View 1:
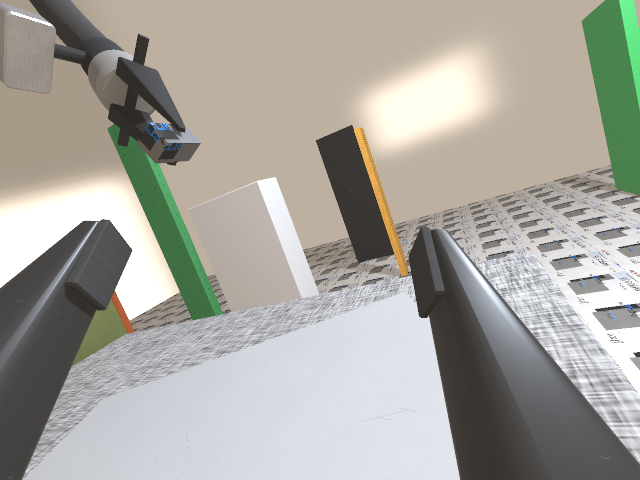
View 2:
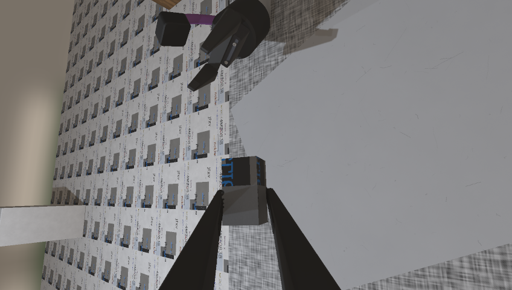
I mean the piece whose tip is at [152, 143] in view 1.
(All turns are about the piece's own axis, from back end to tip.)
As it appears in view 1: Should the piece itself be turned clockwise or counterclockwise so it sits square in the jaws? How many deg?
18° counterclockwise
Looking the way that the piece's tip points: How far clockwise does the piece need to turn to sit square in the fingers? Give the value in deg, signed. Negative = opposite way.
18
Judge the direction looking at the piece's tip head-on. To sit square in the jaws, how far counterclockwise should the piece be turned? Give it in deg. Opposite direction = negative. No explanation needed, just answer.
18
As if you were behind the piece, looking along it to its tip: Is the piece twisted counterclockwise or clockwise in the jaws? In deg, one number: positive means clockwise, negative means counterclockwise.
-18
